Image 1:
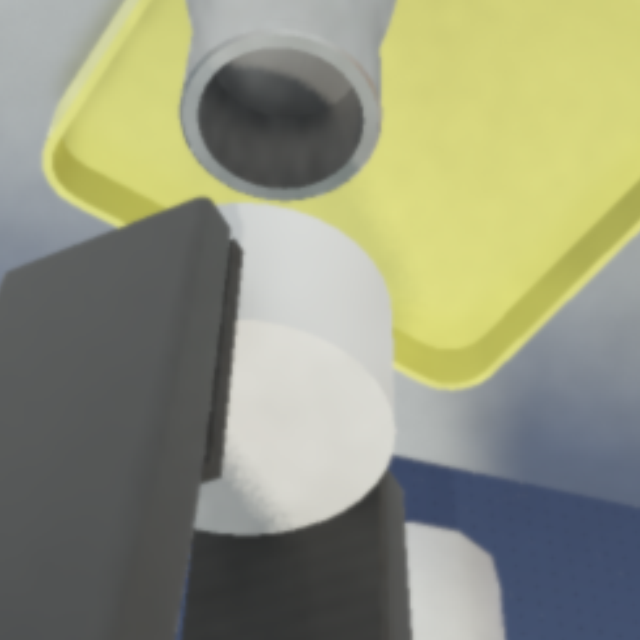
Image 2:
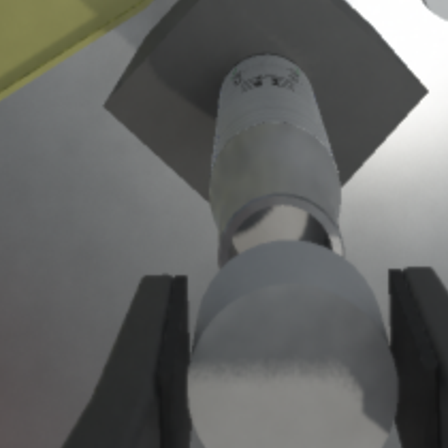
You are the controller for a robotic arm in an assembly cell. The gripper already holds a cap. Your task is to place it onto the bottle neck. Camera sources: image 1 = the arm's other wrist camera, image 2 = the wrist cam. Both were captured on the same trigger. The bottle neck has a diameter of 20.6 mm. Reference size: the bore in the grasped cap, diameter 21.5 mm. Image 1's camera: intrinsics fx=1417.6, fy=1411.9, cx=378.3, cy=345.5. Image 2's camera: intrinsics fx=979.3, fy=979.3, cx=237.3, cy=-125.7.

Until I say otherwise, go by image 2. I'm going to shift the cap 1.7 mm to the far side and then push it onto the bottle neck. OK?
Yes. It's already straight, so go ahead.
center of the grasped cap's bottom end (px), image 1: [249, 314]
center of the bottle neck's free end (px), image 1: [280, 121]
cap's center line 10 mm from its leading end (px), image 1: [242, 396]
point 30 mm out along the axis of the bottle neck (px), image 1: [266, 310]
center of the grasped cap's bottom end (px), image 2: [289, 332]
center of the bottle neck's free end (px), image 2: [281, 257]
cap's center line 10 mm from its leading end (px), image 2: [291, 370]
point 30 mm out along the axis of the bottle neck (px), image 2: [289, 347]
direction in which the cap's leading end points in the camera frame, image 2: [0.03, 0.01, 1.00]
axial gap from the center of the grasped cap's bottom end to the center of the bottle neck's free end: 29.6 mm
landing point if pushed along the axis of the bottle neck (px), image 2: [281, 246]
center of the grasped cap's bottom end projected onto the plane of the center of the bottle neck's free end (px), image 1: [265, 127]
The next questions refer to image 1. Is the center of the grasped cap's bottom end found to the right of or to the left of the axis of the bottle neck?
left
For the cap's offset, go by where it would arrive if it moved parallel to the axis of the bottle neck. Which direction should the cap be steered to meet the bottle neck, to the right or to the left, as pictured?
It should be steered to the right.
